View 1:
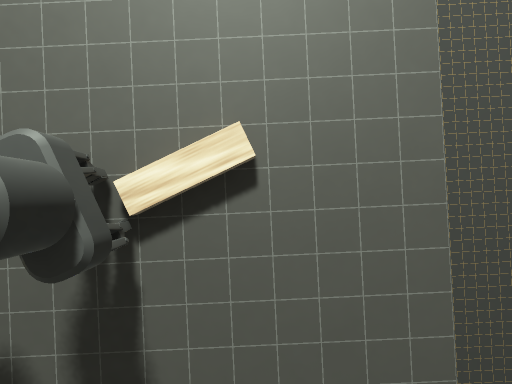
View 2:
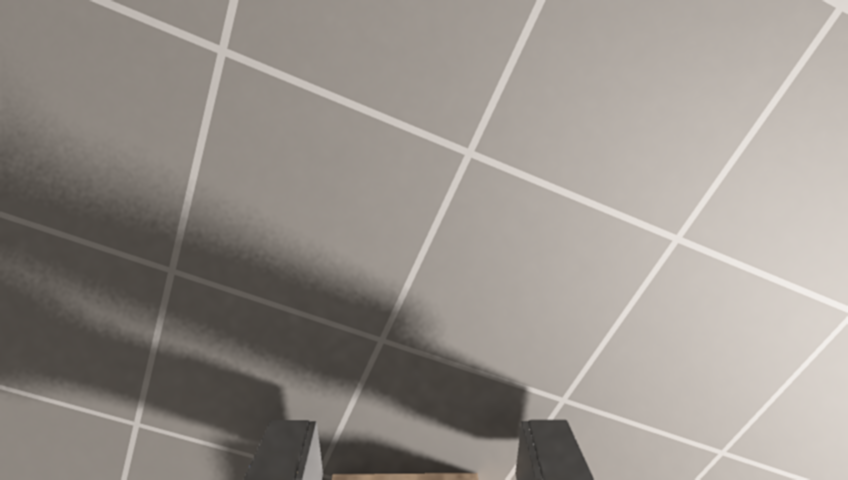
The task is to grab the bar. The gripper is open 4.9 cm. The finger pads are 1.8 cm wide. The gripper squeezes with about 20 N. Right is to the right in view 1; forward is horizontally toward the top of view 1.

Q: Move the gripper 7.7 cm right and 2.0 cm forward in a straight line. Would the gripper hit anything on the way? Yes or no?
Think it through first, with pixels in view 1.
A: Path of the gripper's tip: (110, 202) to (181, 184)
Height above the table: 0.7 cm to 0.7 cm
After 4.4 cm, a finger hits the bar at (143, 167).
Answer: Yes
